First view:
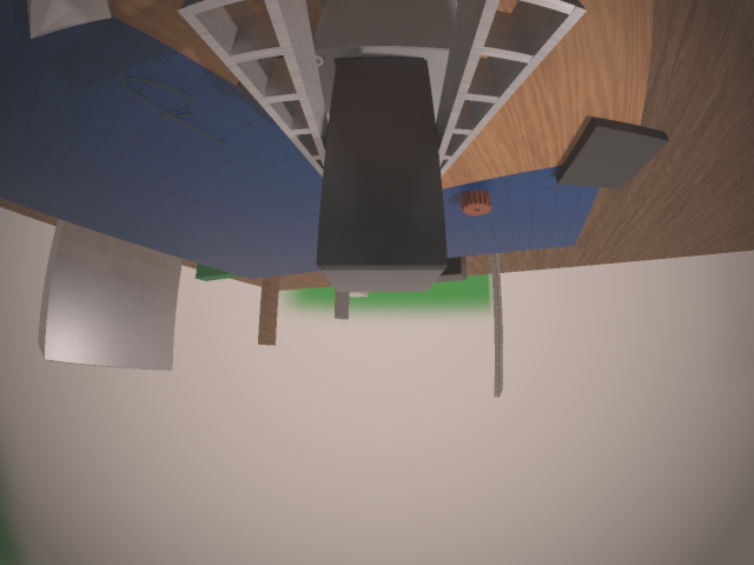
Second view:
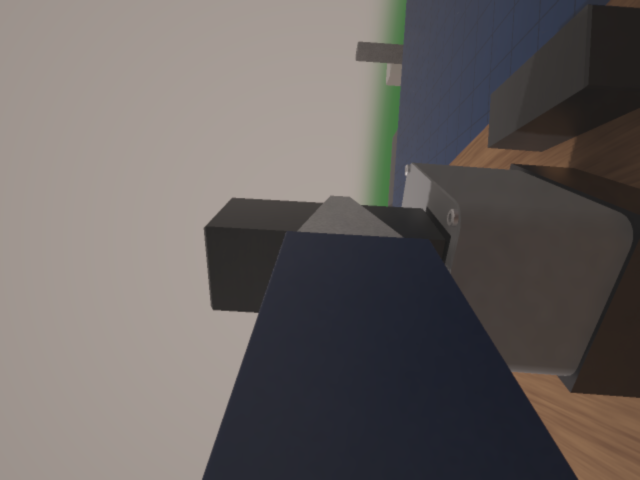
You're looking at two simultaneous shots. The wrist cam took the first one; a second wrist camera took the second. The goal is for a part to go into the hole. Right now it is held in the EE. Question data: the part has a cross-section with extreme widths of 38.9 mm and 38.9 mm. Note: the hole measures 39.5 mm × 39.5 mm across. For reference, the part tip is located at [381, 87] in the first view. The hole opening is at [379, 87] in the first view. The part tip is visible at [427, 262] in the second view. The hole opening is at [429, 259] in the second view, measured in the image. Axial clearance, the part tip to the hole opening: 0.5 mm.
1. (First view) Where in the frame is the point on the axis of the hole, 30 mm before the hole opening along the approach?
[378, 132]
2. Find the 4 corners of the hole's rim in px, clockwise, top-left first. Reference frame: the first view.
[333, 57], [424, 57], [417, 114], [343, 114]
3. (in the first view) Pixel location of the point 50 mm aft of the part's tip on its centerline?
[381, 171]
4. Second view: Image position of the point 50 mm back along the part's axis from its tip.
[318, 255]
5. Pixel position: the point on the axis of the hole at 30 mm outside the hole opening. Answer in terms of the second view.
[363, 254]
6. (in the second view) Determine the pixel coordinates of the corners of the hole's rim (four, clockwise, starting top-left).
[426, 205], [451, 236], [432, 321], [413, 276]
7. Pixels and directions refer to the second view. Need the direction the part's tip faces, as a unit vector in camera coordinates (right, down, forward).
[1.00, 0.06, -0.01]
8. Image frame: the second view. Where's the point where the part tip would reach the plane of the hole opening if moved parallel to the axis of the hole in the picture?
[428, 262]
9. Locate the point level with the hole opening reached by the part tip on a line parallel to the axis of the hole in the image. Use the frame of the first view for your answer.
[382, 86]
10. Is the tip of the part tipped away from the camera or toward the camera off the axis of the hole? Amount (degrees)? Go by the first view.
0 deg
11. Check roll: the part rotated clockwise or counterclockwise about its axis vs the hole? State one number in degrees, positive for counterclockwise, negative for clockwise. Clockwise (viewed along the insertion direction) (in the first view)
-1
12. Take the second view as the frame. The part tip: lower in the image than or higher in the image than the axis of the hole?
lower
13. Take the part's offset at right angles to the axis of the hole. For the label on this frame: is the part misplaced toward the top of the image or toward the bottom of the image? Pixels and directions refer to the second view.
Bottom
